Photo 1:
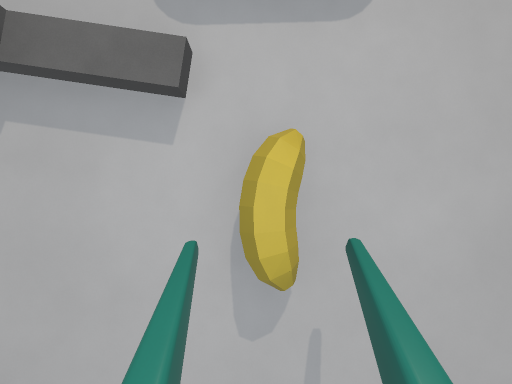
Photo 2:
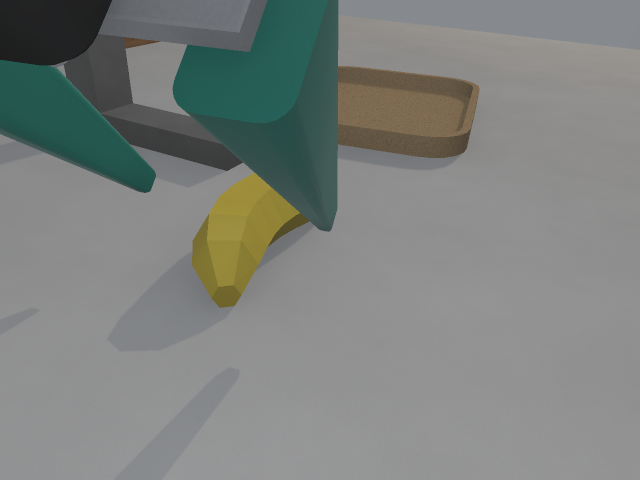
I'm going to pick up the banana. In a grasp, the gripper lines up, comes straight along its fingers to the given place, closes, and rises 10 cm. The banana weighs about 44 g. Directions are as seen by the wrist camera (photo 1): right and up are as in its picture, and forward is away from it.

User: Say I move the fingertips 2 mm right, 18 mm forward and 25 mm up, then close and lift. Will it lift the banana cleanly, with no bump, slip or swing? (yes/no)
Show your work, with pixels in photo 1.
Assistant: Open fingertips: [209, 194] and [340, 192]
Their height above the table: 13 mm
Way in: clear.
The fingers overlap it by 26 mm from their tips.
Width at the pads: 32 mm
Once gripped, the pads press on it head-on.
Weight: about 44 g
Center of mass: [273, 208]
The pads can hold that.
Answer: yes
